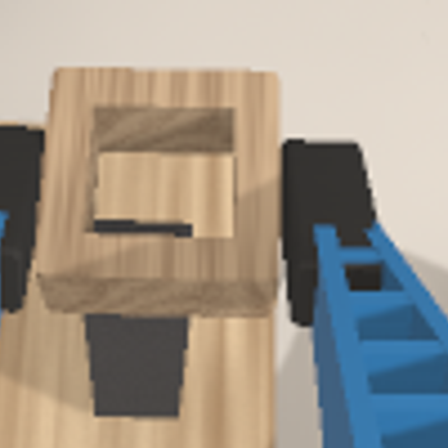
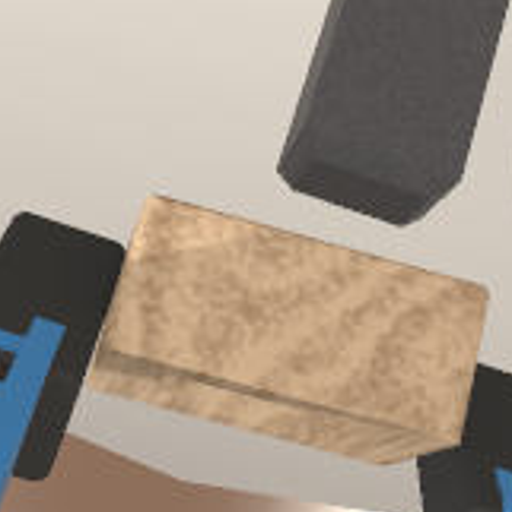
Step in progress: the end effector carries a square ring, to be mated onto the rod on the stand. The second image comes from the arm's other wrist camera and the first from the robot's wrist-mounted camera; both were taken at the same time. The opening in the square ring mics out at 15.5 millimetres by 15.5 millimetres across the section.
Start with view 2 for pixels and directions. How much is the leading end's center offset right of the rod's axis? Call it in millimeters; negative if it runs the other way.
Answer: -3.1
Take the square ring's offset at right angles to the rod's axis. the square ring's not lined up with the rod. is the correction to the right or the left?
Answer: to the right
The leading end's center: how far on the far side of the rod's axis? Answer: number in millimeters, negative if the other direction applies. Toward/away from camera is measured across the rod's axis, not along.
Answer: 3.4
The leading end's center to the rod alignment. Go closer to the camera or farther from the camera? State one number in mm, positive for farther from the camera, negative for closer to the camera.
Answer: -3.4
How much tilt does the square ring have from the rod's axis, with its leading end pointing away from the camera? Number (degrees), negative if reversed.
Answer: -2
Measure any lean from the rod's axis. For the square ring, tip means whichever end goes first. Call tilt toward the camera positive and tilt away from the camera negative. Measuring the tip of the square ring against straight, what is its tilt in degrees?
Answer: +2°
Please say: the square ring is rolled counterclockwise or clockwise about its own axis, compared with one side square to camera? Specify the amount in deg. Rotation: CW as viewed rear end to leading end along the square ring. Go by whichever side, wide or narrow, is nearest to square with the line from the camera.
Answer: clockwise, 7°
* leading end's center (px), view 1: (164, 213)
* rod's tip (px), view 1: (139, 263)
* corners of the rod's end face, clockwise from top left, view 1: (102, 225), (179, 229), (177, 301), (97, 297)
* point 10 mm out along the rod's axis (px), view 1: (139, 230)
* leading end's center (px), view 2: (293, 271)
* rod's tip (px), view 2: (359, 194)
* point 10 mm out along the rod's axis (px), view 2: (322, 319)
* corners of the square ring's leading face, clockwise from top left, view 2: (148, 190), (495, 287), (411, 336), (122, 257)
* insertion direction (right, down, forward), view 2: [0.27, -0.86, 0.43]
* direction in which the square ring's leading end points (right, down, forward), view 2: [0.22, -0.89, 0.39]
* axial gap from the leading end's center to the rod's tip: 6.3 mm
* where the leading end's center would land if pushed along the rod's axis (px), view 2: (317, 195)
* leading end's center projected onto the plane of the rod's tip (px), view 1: (163, 234)
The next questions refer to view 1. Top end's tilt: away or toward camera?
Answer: away
